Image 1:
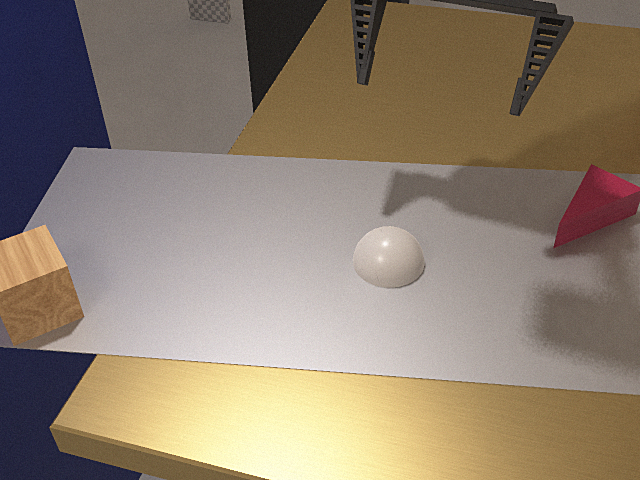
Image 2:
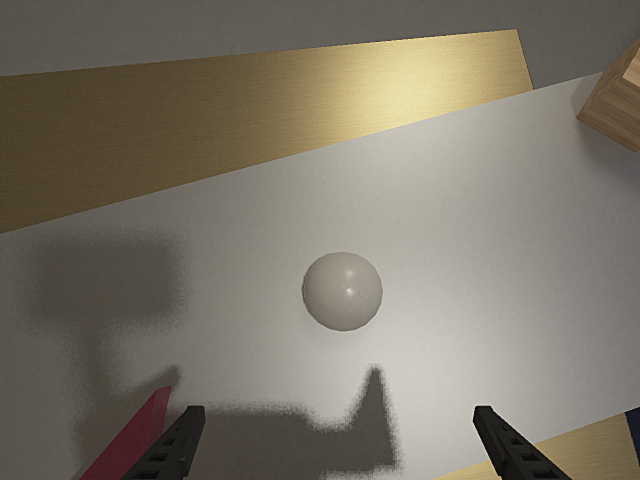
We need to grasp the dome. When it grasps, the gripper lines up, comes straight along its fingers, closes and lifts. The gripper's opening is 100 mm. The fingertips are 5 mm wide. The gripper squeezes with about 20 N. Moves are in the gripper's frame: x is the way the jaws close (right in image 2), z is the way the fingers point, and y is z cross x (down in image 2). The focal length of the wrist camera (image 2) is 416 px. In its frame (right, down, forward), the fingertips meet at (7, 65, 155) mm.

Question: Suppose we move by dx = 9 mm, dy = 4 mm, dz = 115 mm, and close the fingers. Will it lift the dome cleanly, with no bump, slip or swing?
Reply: Yes
